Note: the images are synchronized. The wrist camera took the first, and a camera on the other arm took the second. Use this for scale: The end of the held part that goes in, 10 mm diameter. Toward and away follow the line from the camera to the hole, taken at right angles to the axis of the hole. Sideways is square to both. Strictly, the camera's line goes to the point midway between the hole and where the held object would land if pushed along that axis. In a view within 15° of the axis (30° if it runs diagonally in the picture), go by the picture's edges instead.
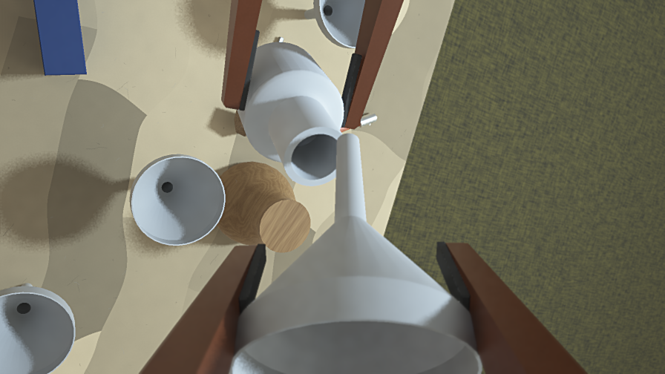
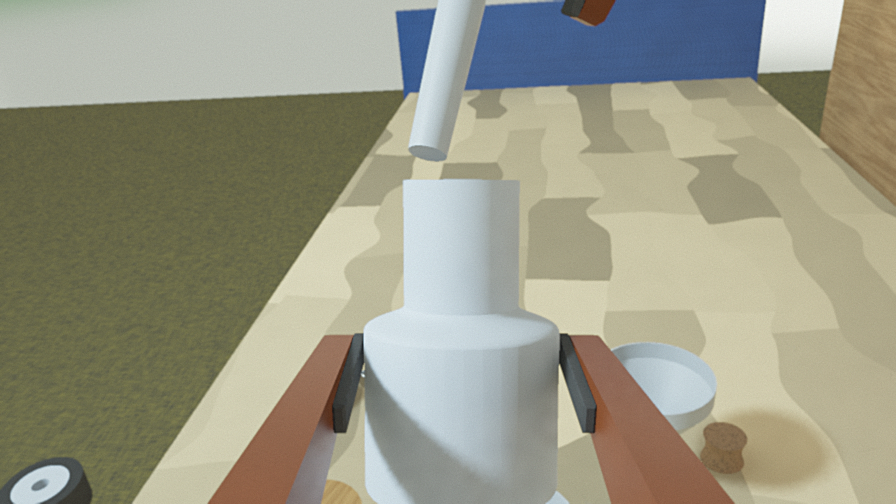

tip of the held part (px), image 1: (348, 141)
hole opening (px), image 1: (316, 157)
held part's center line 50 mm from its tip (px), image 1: (351, 259)
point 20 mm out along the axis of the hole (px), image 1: (333, 187)
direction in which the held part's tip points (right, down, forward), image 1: [0.00, -0.75, 0.66]
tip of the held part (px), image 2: (427, 153)
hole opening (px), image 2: (461, 180)
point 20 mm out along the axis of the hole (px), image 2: (461, 86)
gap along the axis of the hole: 5.2 mm
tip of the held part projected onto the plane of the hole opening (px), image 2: (427, 179)
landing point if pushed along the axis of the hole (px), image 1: (343, 134)
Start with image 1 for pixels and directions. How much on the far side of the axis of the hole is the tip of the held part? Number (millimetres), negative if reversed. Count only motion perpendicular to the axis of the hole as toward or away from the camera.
-2.4
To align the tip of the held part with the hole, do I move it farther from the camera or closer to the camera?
farther
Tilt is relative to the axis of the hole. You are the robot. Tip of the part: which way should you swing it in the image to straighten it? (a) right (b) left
b
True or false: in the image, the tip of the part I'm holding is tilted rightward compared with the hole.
True
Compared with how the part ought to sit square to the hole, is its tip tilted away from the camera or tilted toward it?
Toward it
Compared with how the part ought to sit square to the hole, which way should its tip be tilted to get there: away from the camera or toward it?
Away from the camera
